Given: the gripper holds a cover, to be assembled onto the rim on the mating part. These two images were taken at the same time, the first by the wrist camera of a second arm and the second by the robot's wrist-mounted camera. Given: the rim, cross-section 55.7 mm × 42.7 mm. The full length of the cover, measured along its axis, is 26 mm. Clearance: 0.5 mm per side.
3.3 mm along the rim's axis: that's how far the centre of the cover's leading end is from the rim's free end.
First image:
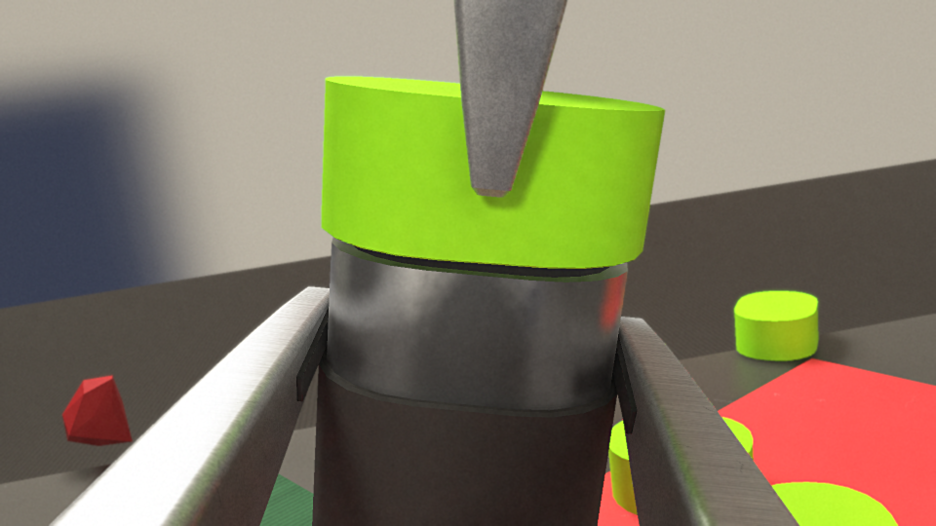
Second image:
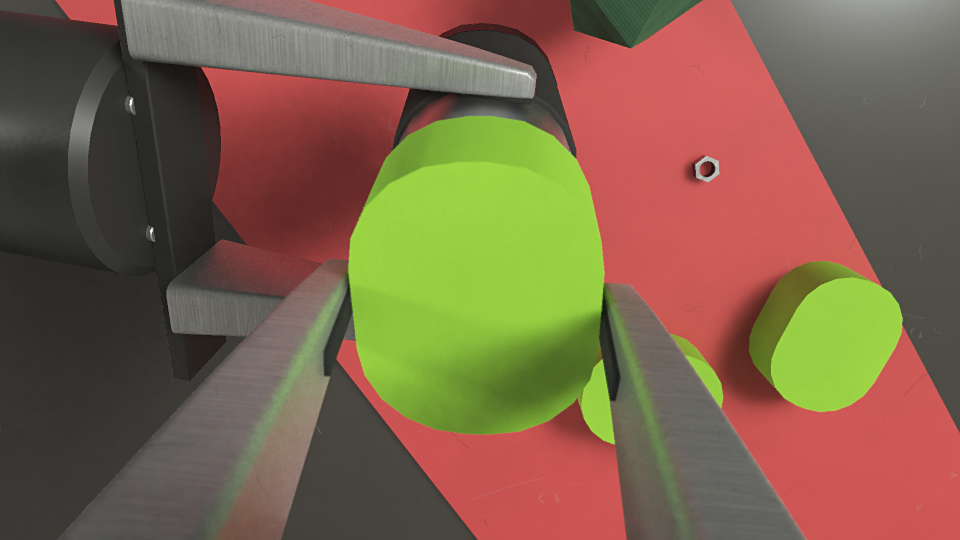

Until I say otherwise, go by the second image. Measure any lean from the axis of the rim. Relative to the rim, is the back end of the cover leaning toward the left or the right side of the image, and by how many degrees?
Toward the left side, 2.0 degrees

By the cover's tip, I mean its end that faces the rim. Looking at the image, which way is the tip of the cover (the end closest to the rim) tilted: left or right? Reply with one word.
right

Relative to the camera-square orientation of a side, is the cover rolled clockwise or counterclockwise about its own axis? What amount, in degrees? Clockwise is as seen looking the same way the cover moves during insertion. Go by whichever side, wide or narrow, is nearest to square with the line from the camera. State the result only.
4.8° counterclockwise

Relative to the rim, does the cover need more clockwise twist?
Yes.

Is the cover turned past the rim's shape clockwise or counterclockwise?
counterclockwise

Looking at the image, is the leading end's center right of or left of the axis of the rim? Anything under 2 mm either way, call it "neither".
neither

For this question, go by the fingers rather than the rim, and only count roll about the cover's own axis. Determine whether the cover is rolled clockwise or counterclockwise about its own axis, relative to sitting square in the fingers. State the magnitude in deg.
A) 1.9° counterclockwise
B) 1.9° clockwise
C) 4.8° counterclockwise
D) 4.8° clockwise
C
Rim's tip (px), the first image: (480, 246)
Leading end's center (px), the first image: (481, 229)
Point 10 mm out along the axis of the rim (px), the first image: (485, 195)
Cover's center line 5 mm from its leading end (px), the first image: (483, 204)
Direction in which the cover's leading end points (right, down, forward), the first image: [-0.09, 0.95, 0.29]
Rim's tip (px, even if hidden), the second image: (480, 243)
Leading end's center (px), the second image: (481, 249)
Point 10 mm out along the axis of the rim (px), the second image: (480, 264)
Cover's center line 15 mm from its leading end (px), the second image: (478, 284)
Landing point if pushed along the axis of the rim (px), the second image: (481, 242)
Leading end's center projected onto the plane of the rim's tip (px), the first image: (479, 246)
